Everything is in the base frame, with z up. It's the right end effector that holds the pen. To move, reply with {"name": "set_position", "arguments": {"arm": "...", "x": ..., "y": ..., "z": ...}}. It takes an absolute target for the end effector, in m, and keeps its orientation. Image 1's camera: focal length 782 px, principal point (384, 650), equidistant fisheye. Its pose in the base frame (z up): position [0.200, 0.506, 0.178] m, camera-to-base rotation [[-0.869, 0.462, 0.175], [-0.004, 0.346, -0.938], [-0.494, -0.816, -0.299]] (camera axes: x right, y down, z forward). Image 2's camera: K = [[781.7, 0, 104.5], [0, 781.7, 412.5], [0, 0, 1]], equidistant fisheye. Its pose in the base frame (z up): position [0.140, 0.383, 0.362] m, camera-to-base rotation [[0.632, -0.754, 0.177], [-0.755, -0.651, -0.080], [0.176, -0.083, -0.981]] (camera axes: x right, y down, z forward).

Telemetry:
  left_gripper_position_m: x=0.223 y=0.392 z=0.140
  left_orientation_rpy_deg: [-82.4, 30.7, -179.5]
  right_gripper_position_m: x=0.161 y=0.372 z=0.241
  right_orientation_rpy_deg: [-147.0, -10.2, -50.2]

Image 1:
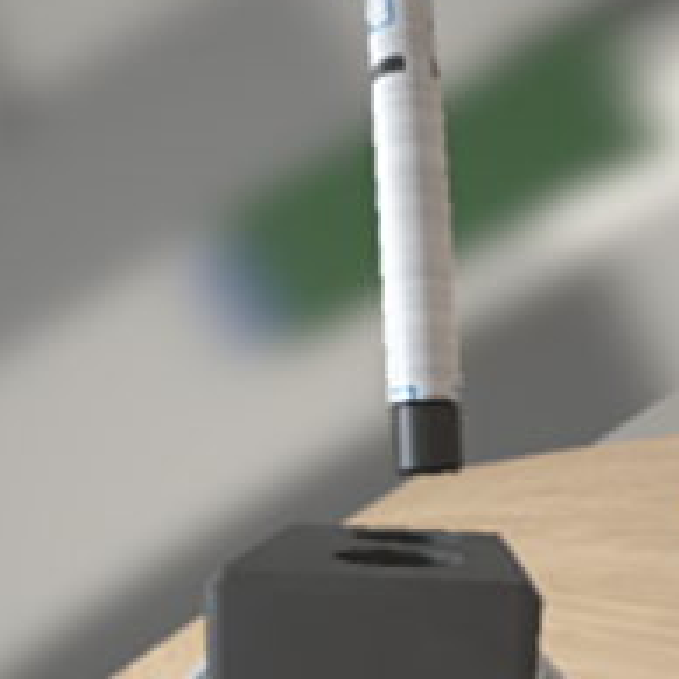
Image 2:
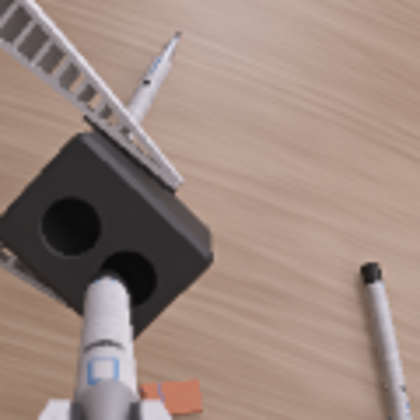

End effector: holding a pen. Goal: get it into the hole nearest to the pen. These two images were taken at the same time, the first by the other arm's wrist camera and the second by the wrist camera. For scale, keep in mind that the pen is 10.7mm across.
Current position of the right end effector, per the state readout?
x=0.161 y=0.372 z=0.241
